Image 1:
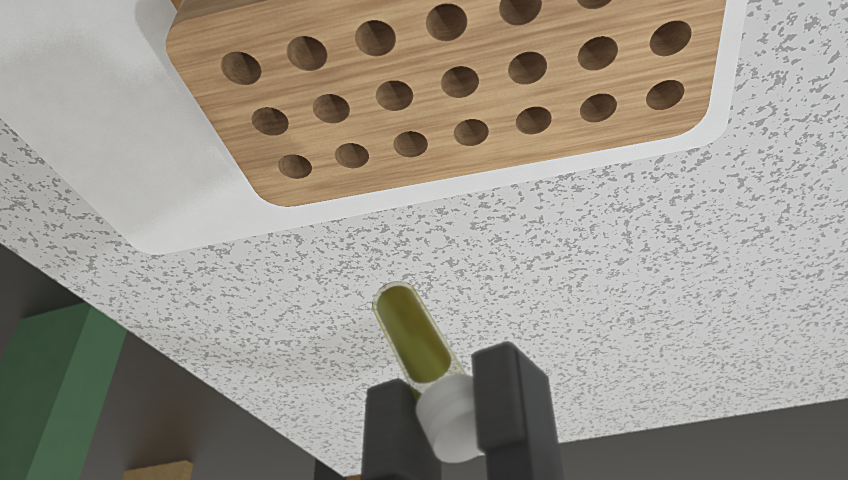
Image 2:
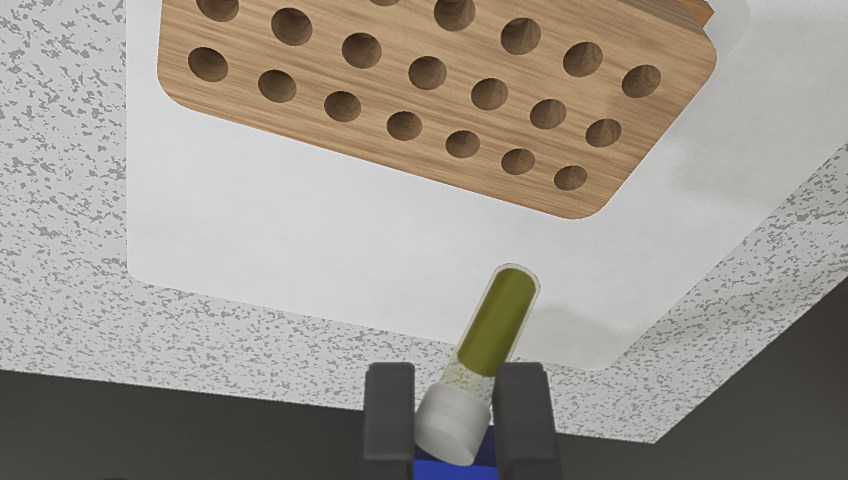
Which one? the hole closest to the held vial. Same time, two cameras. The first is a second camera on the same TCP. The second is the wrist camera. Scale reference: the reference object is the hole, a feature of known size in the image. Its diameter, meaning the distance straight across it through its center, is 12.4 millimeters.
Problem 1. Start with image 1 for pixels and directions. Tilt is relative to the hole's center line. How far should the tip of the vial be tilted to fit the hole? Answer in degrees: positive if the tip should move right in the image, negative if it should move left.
+19°
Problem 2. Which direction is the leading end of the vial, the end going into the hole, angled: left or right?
left
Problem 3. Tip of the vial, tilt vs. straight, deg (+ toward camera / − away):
-18°
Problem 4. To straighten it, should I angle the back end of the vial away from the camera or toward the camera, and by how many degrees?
Away from the camera, 18 degrees
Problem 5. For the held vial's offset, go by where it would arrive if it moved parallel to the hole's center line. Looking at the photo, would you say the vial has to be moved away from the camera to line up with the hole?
No
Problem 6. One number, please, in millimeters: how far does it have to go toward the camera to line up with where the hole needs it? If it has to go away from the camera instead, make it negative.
+0.8 mm
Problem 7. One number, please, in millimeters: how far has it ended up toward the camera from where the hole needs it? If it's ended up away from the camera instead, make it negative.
-0.8 mm
